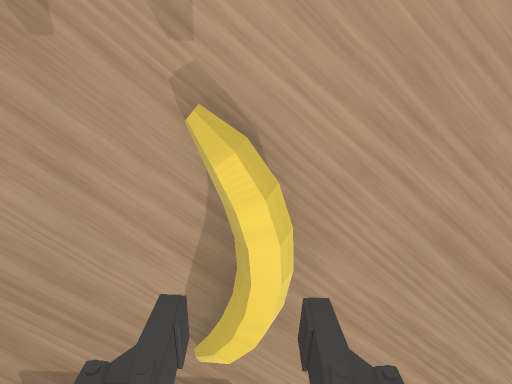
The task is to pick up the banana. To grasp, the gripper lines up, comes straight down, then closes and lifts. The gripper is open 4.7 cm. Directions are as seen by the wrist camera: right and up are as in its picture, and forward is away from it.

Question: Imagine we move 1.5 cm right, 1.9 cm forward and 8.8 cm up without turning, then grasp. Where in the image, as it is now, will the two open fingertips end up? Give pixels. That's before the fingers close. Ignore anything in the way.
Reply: (228, 117) and (326, 120)

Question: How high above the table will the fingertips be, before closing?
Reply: 1.3 cm

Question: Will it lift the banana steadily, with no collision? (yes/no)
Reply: no
